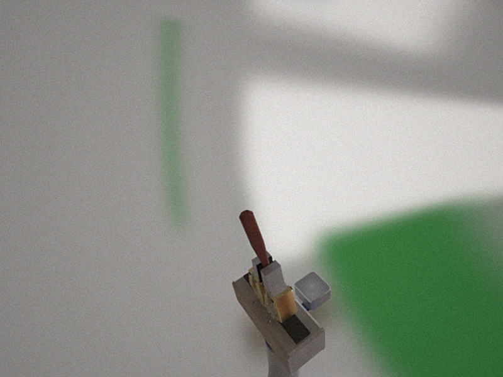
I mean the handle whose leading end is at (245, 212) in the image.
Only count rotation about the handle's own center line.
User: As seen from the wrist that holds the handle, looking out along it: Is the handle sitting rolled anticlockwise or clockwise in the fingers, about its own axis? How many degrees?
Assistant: anticlockwise, 17.0°
